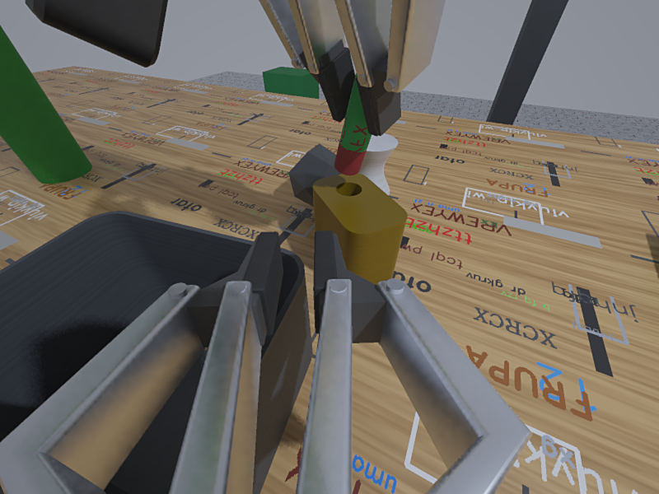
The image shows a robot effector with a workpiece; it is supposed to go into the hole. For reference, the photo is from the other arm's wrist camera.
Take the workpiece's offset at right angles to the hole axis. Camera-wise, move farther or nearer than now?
Nearer

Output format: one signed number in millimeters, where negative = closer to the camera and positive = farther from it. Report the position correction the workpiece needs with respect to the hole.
-2.6

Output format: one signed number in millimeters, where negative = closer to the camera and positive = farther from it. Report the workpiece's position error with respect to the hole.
2.6

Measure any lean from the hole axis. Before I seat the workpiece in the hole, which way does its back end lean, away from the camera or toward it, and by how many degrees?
Toward the camera, by 10 degrees.

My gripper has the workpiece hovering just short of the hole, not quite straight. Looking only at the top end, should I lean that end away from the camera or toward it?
Away from the camera.

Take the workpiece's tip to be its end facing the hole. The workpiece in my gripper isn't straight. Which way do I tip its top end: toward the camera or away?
Away from the camera.

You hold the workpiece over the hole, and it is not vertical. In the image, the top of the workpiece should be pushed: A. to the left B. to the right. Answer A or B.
A

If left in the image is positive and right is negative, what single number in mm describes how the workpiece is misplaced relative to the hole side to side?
+2.2 mm
